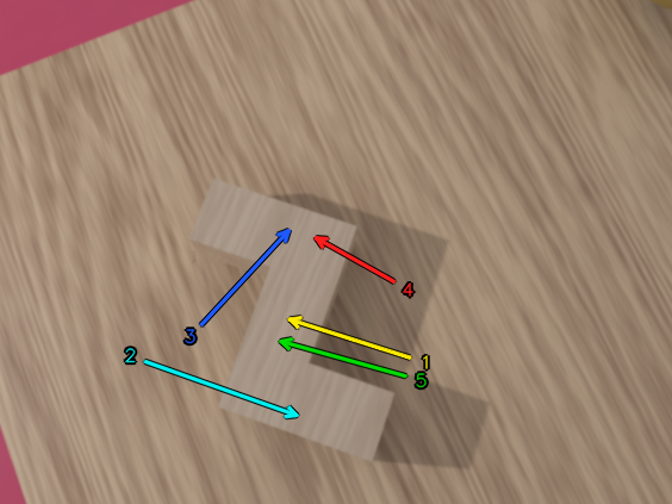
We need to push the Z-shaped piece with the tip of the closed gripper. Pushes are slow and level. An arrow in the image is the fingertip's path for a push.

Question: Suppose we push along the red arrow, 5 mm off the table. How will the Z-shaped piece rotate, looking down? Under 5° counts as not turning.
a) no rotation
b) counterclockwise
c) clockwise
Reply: b
